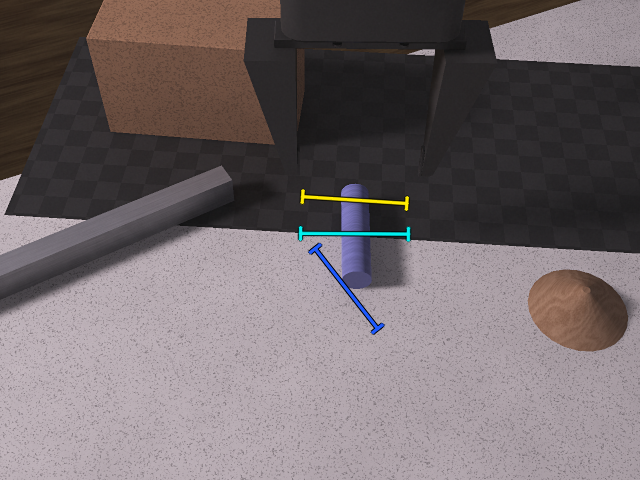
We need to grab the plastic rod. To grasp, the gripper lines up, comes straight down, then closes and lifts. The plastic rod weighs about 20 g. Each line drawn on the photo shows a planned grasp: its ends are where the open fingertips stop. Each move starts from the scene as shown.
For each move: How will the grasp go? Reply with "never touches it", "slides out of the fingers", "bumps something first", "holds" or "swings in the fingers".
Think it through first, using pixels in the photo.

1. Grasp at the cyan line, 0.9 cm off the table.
Open fingertips: (300, 233) and (408, 234)
Way in: clear.
The fingers overlap it by 1.1 cm from their tips.
Width at the pads: 1.8 cm
Once gripped, the pads press on it head-on.
Weight: about 20 g
Center of mass: (355, 234), 0.2 cm horizontally from the middle of where it's gripped
The pads can hold that.
Answer: holds

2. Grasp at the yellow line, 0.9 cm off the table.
Open fingertips: (302, 196) and (406, 203)
Way in: clear.
The fingers overlap it by 1.0 cm from their tips.
Width at the pads: 1.9 cm
Once gripped, the pads press on it head-on.
Weight: about 20 g
Center of mass: (355, 234), 3.2 cm horizontally from the middle of where it's gripped
The pads can hold that.
Answer: holds
